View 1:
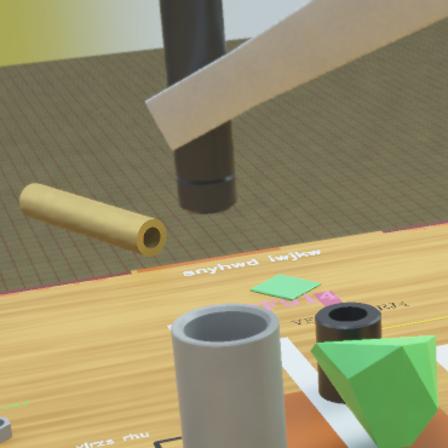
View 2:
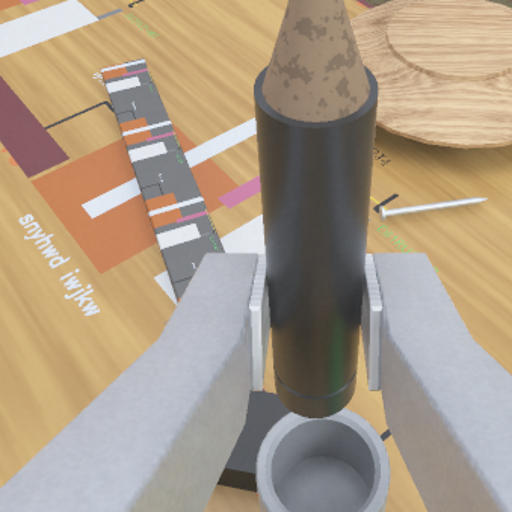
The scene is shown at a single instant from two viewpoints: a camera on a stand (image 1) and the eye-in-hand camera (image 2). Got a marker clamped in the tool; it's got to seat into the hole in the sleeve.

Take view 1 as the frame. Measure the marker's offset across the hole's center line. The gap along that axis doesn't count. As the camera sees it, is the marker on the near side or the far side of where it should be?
the near side

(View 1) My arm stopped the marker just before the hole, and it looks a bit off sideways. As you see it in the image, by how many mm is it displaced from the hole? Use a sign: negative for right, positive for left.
+1.8 mm

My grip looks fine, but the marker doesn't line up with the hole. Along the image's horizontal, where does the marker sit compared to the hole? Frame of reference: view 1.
To the left of it.
